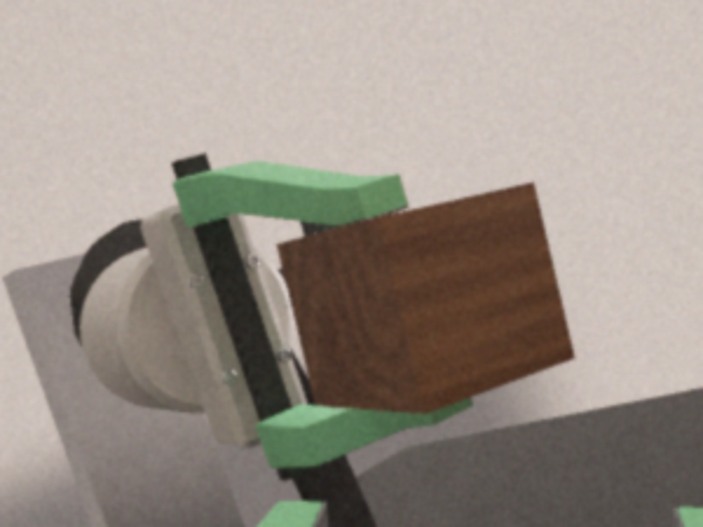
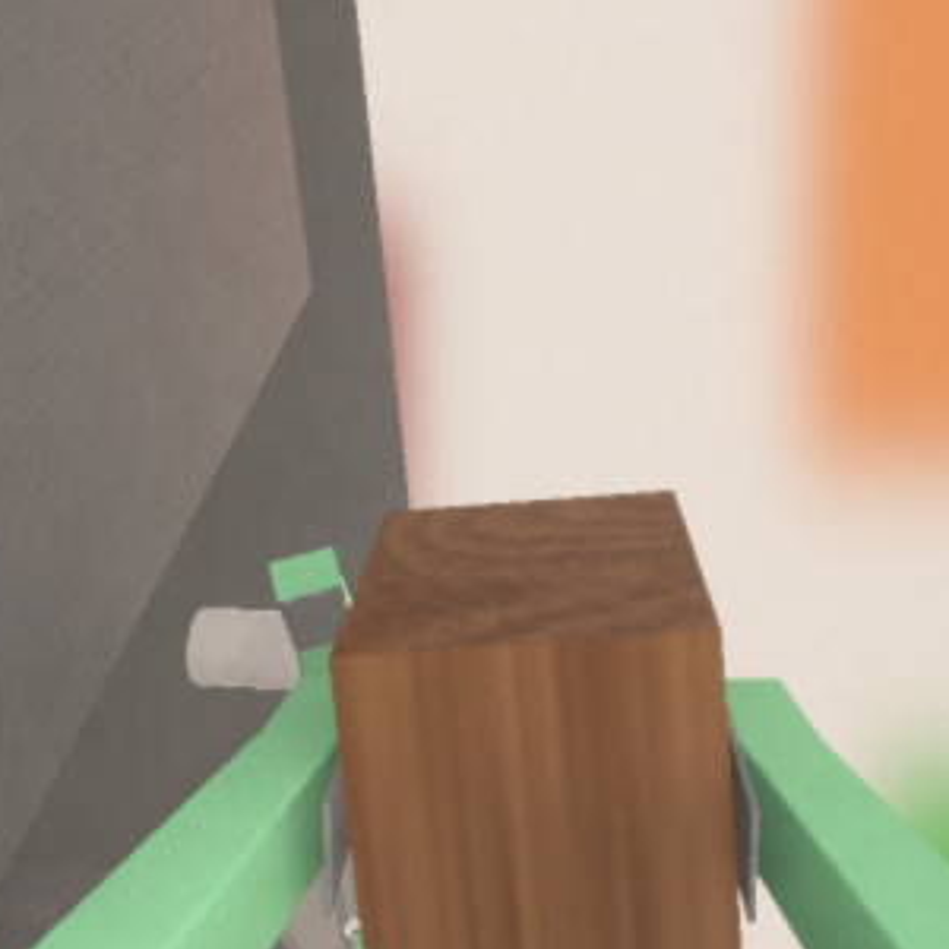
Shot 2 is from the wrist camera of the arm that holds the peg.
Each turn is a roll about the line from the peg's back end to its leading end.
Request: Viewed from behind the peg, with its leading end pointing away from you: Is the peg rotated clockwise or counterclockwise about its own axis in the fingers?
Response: counterclockwise
